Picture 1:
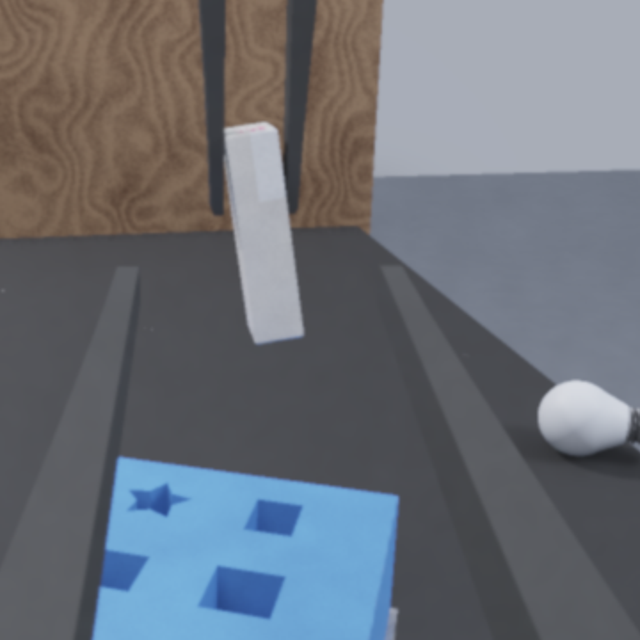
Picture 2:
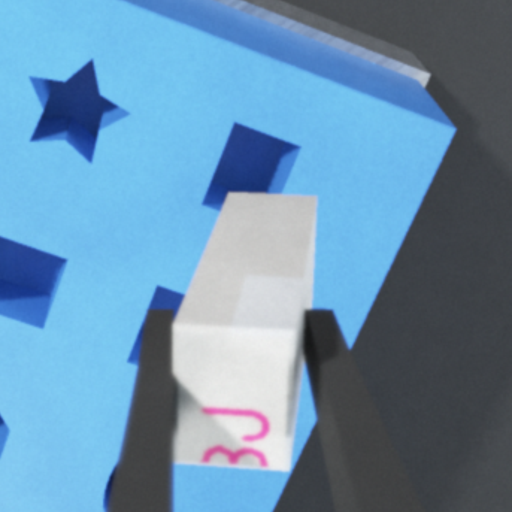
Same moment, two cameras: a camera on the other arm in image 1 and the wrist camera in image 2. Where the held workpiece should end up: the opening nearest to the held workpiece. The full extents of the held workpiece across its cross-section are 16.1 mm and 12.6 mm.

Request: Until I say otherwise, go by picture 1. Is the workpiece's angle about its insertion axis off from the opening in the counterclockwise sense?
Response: Yes.
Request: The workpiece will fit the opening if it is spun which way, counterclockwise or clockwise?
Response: clockwise
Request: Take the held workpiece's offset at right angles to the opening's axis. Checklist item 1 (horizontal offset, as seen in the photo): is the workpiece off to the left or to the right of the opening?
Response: Left
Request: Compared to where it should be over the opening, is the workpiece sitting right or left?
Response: left
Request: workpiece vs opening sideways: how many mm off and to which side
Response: 1.0 mm, left
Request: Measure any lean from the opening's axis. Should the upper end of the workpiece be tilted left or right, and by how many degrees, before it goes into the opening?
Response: Right, 9 degrees
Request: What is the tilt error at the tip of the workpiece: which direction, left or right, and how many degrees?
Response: Right, 9°
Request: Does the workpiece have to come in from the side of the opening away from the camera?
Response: Yes
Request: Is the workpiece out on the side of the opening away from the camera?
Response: Yes
